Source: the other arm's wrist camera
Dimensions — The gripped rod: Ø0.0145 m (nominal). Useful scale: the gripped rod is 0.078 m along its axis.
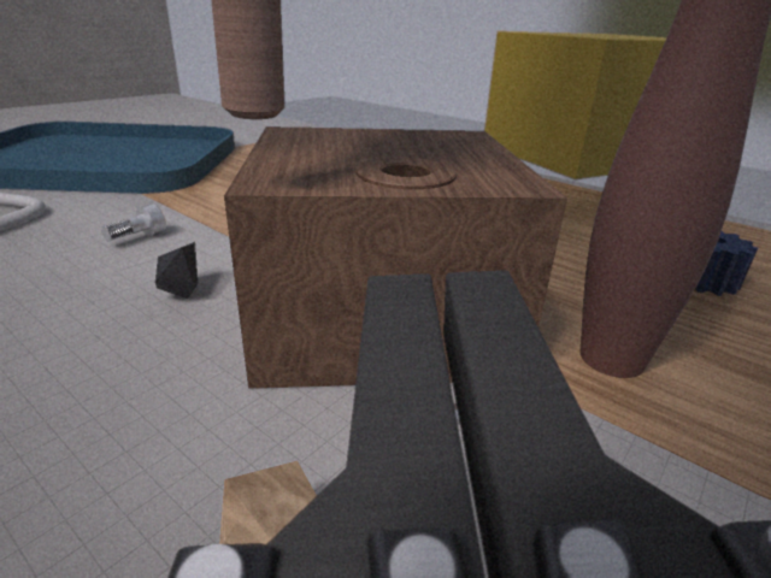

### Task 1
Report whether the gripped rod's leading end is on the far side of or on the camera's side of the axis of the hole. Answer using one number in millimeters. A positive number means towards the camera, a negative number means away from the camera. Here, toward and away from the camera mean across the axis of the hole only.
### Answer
+20
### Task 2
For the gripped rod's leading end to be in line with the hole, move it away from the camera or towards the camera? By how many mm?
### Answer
Away, 20 mm
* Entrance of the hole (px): (406, 169)
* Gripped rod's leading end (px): (254, 115)
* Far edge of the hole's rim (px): (403, 162)
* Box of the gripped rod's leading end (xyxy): [231, 110, 276, 119]
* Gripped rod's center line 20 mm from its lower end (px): (247, 19)
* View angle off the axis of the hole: 75 degrees
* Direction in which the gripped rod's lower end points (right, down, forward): [-0.06, 0.87, 0.50]
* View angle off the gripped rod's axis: 79 degrees
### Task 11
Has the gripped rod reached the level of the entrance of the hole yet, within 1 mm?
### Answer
No
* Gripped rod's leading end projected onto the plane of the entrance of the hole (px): (261, 189)
